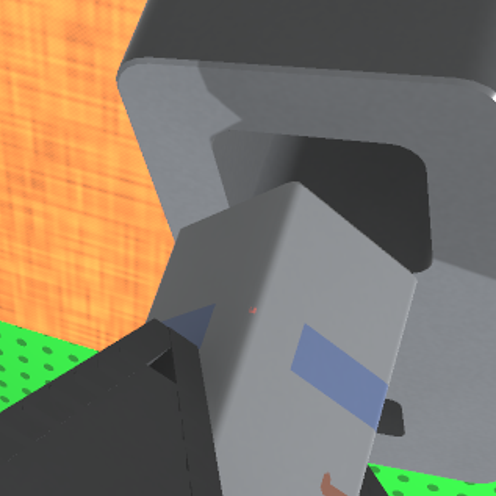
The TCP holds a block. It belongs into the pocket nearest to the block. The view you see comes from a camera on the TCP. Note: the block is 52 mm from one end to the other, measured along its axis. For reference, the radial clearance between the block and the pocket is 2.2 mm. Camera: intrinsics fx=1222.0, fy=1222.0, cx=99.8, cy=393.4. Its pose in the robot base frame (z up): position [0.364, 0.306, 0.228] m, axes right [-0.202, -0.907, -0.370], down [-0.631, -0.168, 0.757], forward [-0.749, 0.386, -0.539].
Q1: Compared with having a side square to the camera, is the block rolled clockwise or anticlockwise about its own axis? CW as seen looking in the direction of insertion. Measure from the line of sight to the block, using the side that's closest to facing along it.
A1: Clockwise
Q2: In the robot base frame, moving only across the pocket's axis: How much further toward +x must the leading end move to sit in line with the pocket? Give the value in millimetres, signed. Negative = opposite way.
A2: -6.1
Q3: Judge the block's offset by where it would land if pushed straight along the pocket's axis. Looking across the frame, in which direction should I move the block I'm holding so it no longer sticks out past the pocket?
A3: To the right.
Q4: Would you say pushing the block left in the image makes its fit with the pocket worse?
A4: Yes
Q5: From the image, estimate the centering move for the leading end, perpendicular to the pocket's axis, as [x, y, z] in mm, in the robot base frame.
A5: [-6.1, 0.7, -1.2]
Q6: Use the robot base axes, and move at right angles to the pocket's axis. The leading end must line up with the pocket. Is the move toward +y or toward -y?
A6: +y
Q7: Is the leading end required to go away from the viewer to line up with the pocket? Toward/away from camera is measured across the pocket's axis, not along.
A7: Yes
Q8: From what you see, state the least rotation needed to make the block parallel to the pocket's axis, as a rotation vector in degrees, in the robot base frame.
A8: [0, 0, 0]
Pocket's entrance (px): (324, 205)
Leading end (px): (297, 249)
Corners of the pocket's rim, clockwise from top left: (205, 127), (425, 147), (434, 277), (242, 252)
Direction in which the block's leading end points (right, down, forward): [0.33, -0.86, 0.39]
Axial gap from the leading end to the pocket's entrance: 9.7 mm
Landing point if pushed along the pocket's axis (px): (323, 166)
